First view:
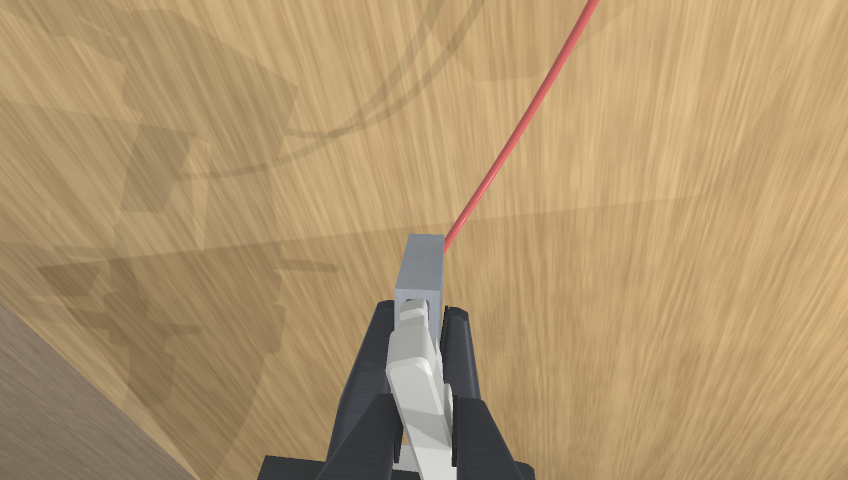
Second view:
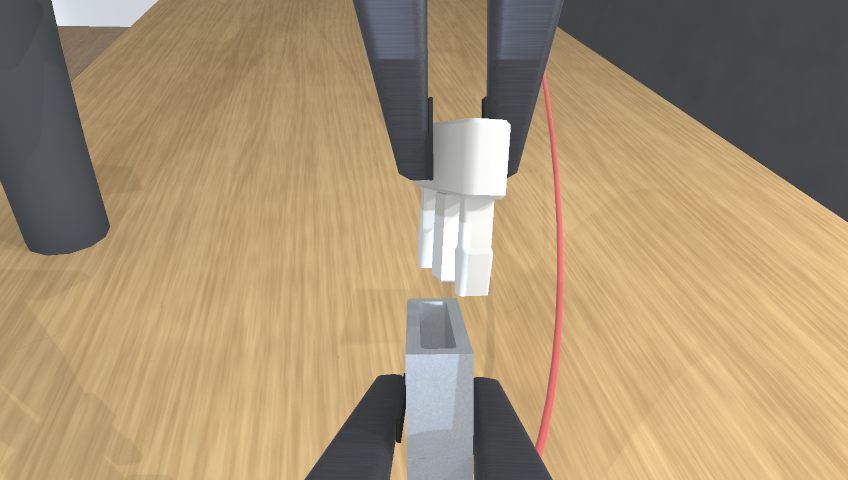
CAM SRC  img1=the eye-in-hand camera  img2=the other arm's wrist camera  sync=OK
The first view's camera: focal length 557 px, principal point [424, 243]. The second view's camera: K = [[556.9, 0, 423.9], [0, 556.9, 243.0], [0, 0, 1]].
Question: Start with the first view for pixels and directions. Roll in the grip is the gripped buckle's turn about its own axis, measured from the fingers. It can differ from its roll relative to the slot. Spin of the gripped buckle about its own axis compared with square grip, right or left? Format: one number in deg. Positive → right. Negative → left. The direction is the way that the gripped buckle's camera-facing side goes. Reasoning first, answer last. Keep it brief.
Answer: Across its leading end, its midline runs from [415, 351] to [438, 346]
Square in the fingers, that would run from [415, 349] to [439, 349]
So it's rolled about 16° left
Final answer: -16

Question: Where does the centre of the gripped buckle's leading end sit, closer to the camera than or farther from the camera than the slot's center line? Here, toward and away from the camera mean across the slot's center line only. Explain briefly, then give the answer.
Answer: The first view: leading end at [427, 349], slot at [416, 352]
The second view: leading end at [449, 278], slot at [435, 321]
Let g be the gap along the axis, d the offset away from the first view's camera, and s the offset to the right in the first view
s ≈ 3.3 mm
In the first view it looks -1.5 mm out along the axis: 0.52 g + 0.85 d - 0.01 s = -1.5
In the second view it looks 10.9 mm out along the axis: 0.96 g - 0.29 d - 0.01 s = 10.9
Solving: g = 9.2 mm, d = -7.3 mm
Final answer: Closer

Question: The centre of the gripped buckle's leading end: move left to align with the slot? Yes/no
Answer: Yes

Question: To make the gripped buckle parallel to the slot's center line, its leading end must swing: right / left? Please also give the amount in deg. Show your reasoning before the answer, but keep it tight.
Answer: Leading end at [427, 349]
30 mm back along its center line: [427, 411]
If it were straight, that would be at [420, 411]
The difference has a component of 6.7 px right
At about 3.97 px/mm, that's 6.7 / 3.97 = 1.7 mm
Its back end leans asin(1.7 / 30) = 3° that way, so its leading end points left
Final answer: Right, 3°

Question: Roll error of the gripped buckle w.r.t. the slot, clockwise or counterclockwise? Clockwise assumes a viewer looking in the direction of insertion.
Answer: Counterclockwise

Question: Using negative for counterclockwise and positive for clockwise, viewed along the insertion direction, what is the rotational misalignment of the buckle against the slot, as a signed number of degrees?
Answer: -16°

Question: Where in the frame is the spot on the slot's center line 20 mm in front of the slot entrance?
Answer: [411, 389]

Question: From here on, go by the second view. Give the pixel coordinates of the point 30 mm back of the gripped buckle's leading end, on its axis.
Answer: [456, 160]

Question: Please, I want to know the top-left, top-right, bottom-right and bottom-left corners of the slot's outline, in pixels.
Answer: [418, 301], [446, 301], [456, 348], [420, 349]

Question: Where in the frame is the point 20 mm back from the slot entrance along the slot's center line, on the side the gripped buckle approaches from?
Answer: [434, 241]

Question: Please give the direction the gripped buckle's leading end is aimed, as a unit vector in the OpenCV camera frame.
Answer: [-0.05, 0.99, 0.16]

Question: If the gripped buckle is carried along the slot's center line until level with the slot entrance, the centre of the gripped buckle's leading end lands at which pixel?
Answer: [449, 313]

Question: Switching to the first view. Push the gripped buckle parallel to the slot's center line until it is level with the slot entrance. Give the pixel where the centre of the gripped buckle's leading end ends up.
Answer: [429, 334]

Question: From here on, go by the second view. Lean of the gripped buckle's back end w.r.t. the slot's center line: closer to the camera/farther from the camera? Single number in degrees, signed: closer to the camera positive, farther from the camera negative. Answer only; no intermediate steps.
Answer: 0

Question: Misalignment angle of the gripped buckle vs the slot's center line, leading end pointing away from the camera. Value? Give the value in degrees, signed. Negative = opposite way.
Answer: 0
